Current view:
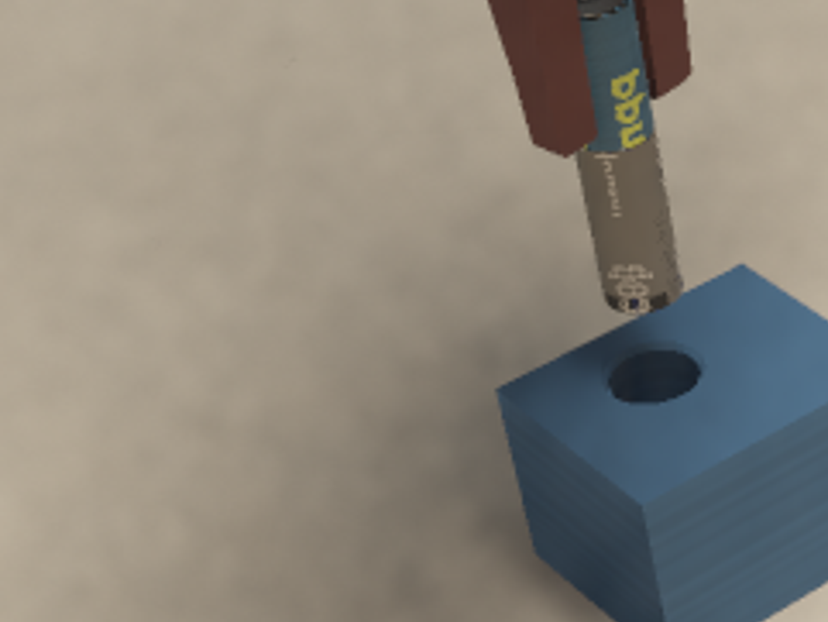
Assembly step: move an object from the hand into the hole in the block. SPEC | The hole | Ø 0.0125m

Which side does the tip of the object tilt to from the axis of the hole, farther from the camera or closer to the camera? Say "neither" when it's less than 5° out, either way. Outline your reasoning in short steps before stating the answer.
If it were straight, the object would be seen about 56° from end-on
It's seen about 56° from end-on
Its top leans 56 - 56 = 0°
Answer: neither
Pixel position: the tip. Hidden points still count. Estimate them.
(643, 293)
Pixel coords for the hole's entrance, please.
(653, 372)
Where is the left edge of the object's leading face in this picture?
(605, 299)
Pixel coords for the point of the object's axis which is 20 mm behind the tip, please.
(619, 165)
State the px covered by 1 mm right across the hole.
7.5
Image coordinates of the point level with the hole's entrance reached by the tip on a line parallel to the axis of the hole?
(658, 370)
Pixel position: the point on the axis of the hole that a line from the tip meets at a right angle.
(638, 295)
